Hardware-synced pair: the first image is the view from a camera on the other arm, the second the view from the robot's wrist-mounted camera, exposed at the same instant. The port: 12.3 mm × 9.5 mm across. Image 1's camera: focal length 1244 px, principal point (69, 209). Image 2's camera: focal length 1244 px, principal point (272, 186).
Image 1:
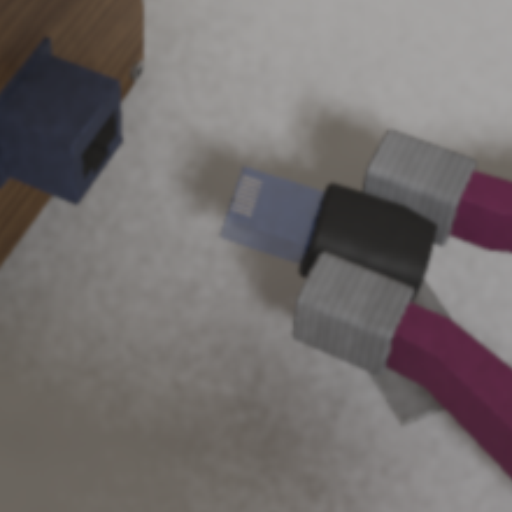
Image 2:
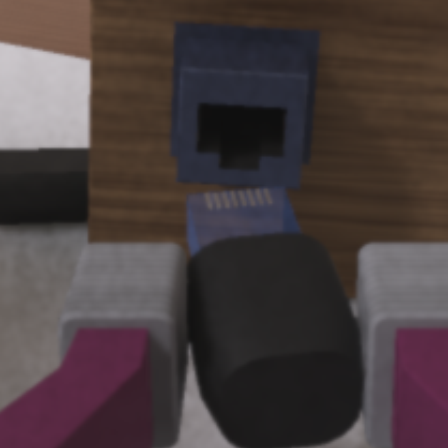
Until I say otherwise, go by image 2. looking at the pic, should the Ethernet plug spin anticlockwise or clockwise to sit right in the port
clockwise

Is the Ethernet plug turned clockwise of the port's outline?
No.

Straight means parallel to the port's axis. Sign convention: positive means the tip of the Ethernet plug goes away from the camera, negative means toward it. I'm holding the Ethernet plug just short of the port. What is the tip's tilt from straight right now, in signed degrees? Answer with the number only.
-8.9

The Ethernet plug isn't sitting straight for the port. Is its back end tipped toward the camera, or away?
Away

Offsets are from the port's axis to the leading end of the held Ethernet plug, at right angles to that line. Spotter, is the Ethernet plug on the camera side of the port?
No

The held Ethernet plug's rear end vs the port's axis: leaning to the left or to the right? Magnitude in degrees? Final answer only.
right, 11.2 degrees
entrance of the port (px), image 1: (99, 144)
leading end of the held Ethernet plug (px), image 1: (231, 201)
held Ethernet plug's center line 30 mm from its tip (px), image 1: (396, 256)
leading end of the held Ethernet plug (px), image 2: (235, 212)
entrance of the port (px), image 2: (241, 130)
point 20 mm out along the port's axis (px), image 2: (237, 183)
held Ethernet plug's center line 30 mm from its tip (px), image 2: (282, 373)
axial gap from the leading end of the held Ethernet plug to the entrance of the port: 27 mm
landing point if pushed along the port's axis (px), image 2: (240, 138)
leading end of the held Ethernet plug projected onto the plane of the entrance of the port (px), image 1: (99, 148)

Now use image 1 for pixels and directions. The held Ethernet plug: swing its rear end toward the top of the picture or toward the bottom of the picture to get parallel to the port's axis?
down

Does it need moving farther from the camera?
No.

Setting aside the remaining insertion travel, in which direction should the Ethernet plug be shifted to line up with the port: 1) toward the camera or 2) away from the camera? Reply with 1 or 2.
1
